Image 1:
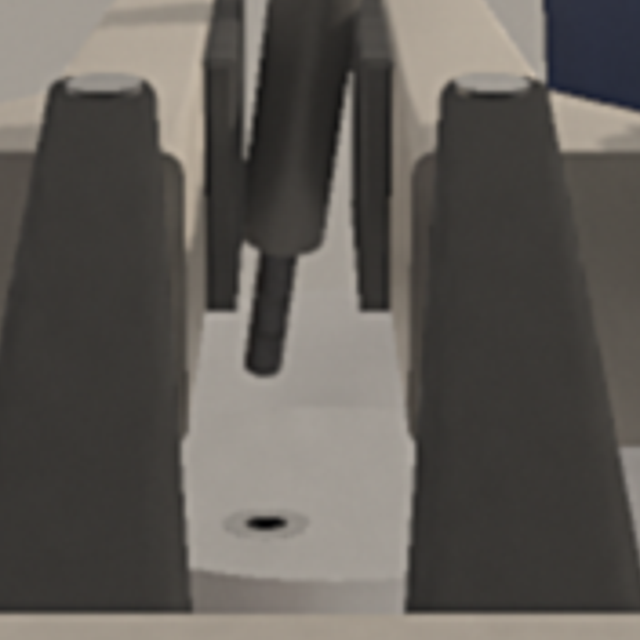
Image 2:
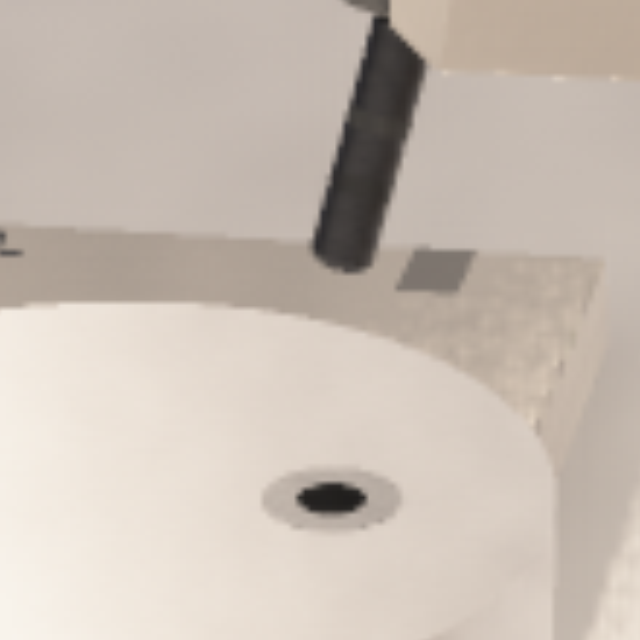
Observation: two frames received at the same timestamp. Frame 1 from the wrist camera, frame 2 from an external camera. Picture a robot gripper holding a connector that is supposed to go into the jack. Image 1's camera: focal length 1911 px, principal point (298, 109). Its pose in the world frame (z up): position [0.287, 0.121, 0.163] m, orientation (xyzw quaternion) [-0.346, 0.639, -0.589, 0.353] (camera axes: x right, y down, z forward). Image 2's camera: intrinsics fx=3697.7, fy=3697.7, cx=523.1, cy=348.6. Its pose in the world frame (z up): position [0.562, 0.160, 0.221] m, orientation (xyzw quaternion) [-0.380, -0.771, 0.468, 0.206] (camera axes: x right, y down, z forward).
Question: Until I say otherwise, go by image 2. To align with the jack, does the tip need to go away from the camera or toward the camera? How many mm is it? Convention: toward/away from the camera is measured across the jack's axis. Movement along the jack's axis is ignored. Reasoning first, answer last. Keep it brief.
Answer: Image 2: tip at (338, 266), jack at (331, 499)
Image 1: tip at (261, 370), jack at (266, 523)
Let g be the gap along the axis, d the offset away from image 2's camera, and s the offset to the right in image 2
s ≈ 0.4 mm
In image 2 it looks 12.5 mm out along the axis: 0.89 g + 0.45 d = 12.5
In image 1 it looks -0.4 mm across the axis (right is positive): 0.95 d - 0.32 s = -0.4
Solving: g = 14.2 mm, d = -0.3 mm
Answer: Away, 0.3 mm
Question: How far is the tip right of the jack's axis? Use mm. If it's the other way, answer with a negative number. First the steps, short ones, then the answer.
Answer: Tip at (338, 266), jack at (331, 499)
Gap along the axis ≈ 14.1 mm
Pushed straight in, it lands at (340, 501)
Its miss has a component of 8.1 px right
Scale that way ≈ 18.09 px/mm
Offset = 8.1 / 18.09 = 0.4 mm
Answer: +0.4
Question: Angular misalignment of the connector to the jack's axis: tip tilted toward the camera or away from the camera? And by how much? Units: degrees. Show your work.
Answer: If it were straight, the connector would be seen about 67° from end-on
It's seen about 80° from end-on
Its back end leans 80 - 67 = 13° away from the camera, so its tip points toward the camera
Answer: Toward, 13 degrees
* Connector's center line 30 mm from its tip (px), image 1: (304, 64)
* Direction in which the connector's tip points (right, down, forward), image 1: [-0.12, 0.89, 0.44]
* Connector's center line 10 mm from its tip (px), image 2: (387, 88)
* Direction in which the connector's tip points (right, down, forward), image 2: [-0.27, 0.95, 0.18]
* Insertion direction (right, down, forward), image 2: [-0.02, 0.91, 0.42]
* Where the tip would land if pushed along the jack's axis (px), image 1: (262, 525)
